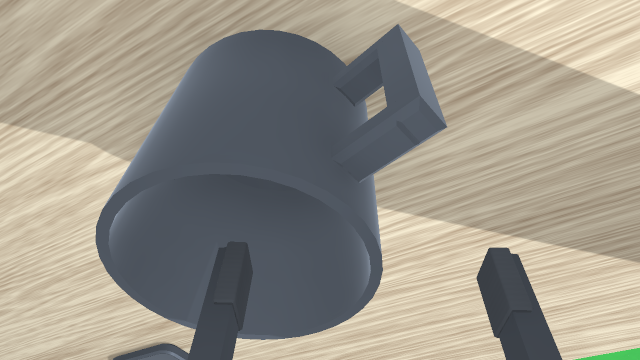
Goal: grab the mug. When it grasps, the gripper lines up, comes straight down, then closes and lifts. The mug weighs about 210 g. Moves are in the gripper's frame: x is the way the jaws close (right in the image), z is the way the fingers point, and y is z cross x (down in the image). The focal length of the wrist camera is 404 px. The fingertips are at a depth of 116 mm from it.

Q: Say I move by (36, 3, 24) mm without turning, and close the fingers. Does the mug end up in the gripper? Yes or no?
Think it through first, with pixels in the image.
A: Open fingertips: (370, 207) and (569, 211)
Their height above the table: 54 mm
Way in: a finger hits the mug at (370, 270).
Answer: No
